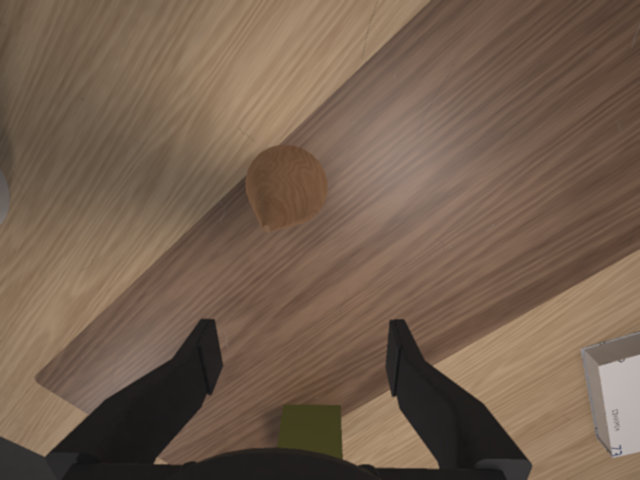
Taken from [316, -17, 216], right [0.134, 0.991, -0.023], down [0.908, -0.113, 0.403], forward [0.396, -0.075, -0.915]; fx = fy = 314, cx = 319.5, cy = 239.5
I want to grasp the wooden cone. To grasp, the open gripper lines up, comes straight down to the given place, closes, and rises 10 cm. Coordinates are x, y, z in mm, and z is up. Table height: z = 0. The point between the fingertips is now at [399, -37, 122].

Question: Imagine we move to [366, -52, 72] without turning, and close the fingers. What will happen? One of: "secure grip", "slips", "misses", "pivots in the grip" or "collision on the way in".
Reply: secure grip
